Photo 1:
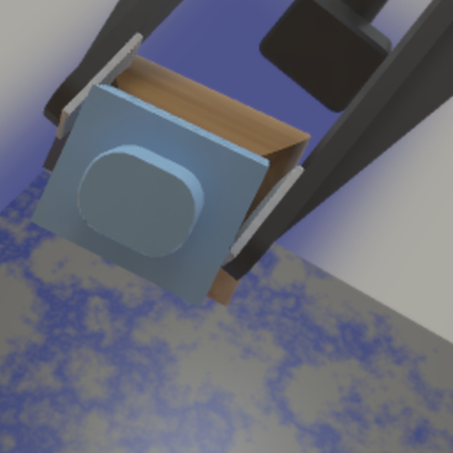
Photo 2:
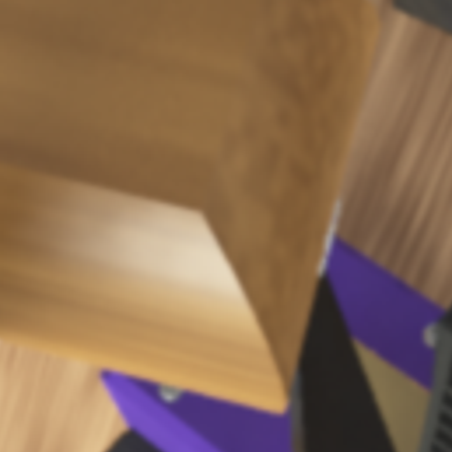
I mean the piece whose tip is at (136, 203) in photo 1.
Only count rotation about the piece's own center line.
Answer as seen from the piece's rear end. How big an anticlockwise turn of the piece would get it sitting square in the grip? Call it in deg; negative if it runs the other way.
15
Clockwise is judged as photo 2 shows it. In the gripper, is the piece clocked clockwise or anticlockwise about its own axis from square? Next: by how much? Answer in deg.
clockwise, 15°
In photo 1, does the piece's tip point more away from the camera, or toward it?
toward
